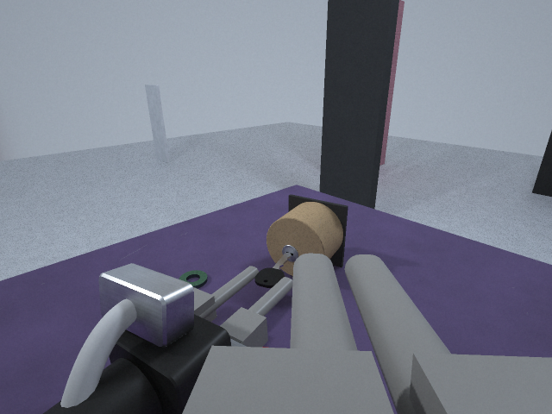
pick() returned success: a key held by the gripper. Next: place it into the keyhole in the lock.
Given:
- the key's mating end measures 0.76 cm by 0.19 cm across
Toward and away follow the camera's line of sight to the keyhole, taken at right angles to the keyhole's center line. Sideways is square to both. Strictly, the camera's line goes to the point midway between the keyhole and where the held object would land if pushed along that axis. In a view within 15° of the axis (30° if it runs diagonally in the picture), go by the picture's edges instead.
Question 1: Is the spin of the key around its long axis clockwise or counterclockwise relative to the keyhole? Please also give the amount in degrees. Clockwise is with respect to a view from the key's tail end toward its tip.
Unclear from this view: probably between 34° clockwise and 8° counterclockwise. A closer look or another angle would help.
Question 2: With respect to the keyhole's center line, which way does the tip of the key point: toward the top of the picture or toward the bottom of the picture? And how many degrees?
up, 6°
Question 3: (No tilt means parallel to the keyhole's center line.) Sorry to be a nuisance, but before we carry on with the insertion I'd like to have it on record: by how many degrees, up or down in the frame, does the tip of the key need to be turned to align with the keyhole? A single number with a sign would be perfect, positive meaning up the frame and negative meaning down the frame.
-6°
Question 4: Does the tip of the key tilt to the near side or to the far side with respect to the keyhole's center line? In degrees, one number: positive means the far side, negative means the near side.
1
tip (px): (289, 253)
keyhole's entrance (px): (289, 253)
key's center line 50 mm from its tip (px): (266, 282)
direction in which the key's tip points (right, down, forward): [0.43, -0.39, 0.82]
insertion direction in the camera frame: [0.51, -0.33, 0.79]
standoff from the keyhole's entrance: 0.3 mm
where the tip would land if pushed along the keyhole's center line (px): (289, 253)
